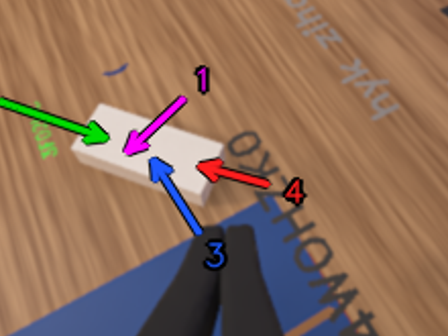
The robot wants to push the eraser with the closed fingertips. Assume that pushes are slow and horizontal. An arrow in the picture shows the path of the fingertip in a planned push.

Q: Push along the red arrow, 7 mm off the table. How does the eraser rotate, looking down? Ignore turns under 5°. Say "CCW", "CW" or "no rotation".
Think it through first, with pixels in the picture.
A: The push goes from [266, 184] to [201, 166].
In the picture, it goes mostly left.
The center of mass is at [150, 153].
The push's line passes through the center of mass.
Pushing left, through the center of mass, slides it with almost no turn.
Answer: no rotation
